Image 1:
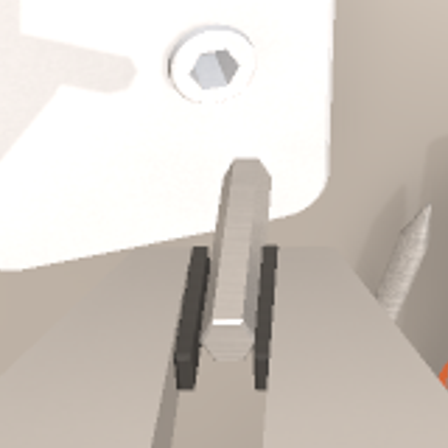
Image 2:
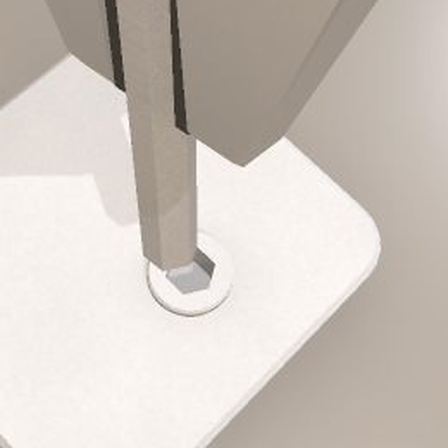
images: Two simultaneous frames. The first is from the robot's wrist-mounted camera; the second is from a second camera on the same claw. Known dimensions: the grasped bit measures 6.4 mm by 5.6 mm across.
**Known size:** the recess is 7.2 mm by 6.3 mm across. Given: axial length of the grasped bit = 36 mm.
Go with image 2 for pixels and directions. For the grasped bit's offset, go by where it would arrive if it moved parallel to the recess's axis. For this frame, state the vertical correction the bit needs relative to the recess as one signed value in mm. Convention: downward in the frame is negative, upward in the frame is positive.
+2.8 mm
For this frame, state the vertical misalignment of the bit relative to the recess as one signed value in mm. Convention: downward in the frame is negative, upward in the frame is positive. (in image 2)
-2.8 mm
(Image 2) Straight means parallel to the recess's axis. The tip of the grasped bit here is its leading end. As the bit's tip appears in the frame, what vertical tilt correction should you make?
Tip tilted up
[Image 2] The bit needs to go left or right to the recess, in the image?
Right
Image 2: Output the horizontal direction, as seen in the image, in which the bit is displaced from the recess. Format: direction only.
left
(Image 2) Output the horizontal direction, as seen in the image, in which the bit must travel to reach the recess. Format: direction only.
right
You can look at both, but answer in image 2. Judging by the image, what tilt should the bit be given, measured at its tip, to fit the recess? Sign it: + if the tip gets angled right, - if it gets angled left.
-3°
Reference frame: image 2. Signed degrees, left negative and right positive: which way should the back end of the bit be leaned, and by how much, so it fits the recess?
+3°
